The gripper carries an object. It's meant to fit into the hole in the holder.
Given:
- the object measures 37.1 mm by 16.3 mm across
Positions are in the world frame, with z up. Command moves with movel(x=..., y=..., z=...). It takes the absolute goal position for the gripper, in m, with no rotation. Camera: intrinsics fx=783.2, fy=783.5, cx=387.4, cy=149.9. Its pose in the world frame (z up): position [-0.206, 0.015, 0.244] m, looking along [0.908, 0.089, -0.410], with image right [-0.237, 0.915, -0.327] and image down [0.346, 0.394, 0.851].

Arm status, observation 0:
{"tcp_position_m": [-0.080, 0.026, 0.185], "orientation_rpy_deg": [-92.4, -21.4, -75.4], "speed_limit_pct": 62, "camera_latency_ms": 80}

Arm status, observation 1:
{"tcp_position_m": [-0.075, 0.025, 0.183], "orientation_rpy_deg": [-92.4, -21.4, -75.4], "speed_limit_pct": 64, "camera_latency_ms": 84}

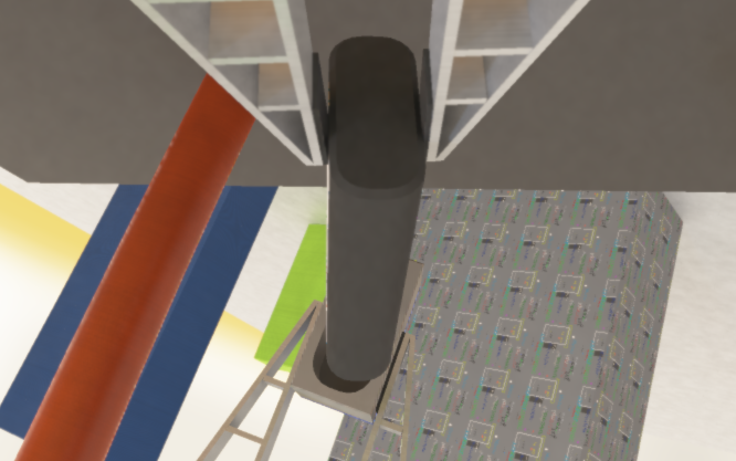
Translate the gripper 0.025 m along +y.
movel(x=-0.075, y=0.050, z=0.183)

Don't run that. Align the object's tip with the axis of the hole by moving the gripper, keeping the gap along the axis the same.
movel(x=-0.075, y=0.025, z=0.183)
